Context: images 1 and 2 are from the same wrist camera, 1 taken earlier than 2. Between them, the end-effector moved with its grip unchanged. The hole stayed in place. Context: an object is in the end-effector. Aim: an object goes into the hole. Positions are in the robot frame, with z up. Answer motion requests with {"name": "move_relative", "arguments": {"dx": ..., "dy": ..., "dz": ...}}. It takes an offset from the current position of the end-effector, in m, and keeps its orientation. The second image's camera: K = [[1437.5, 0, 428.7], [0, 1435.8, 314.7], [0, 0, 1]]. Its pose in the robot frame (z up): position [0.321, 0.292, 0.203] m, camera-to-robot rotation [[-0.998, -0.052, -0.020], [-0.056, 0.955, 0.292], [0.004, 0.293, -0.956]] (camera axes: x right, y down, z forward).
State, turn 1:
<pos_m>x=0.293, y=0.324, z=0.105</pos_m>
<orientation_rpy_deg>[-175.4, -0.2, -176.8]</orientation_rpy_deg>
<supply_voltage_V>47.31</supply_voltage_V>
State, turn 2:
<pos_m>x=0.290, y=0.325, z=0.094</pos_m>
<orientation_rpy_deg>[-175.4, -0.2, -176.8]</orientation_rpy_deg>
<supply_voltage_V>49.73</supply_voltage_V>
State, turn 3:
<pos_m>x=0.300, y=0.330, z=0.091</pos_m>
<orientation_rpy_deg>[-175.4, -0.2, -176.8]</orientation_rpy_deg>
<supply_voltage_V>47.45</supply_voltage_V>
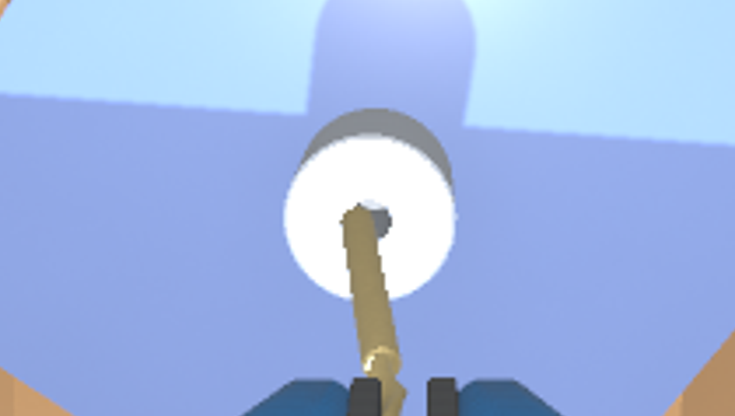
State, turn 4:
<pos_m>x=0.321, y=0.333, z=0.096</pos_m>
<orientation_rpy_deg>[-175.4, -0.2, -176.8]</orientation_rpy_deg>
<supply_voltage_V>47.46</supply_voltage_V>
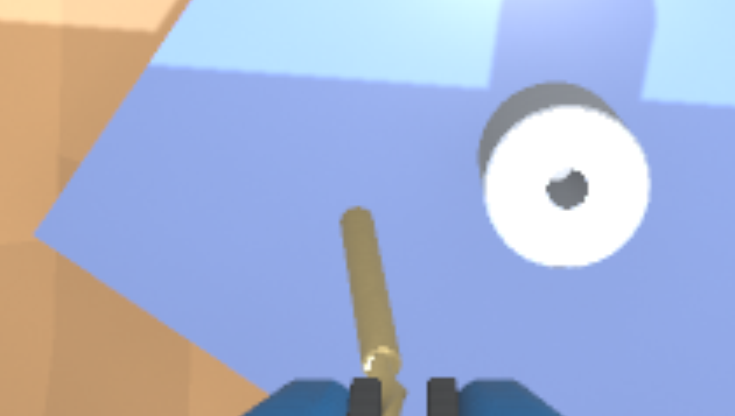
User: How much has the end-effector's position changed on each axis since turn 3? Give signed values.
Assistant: x=0.021, y=0.003, z=0.005
